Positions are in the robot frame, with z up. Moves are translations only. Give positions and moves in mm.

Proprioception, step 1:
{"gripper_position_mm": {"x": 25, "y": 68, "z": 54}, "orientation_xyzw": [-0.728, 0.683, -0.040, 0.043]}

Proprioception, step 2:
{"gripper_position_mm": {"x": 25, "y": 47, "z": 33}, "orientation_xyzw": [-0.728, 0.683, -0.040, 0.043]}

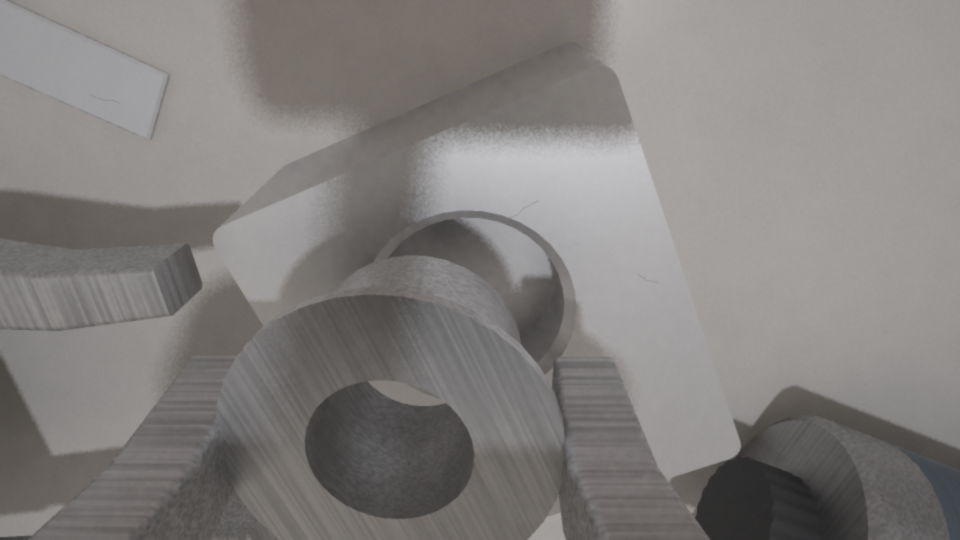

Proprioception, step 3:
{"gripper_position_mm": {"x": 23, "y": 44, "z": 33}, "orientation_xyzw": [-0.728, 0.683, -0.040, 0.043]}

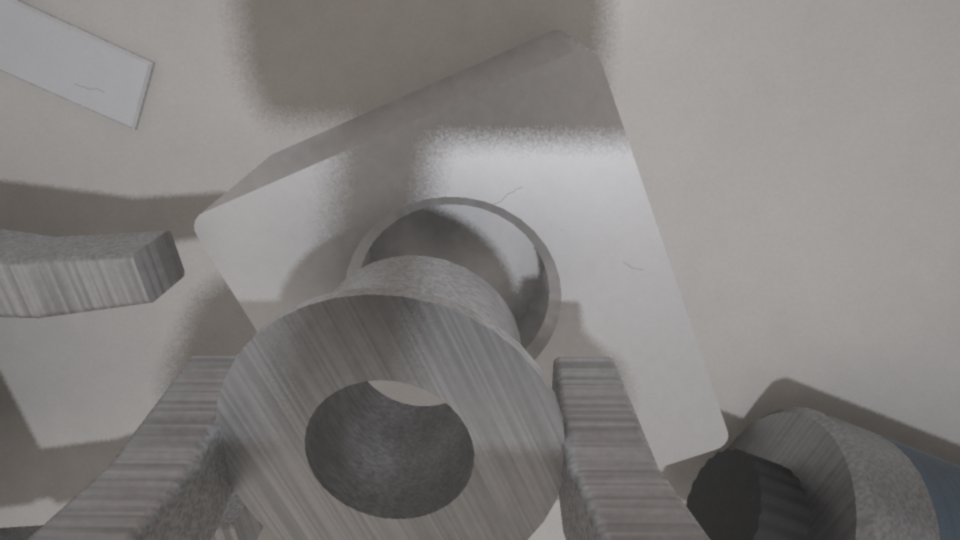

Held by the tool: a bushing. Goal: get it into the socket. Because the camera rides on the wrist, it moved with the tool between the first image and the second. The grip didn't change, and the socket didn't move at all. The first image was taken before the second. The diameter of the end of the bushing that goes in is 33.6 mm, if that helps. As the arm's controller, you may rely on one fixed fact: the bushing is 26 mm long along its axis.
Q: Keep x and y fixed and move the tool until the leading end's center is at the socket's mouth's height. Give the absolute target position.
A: {"x": 23, "y": 44, "z": 20}

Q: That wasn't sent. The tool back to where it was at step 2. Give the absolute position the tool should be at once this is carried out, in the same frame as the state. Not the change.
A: {"x": 25, "y": 47, "z": 33}
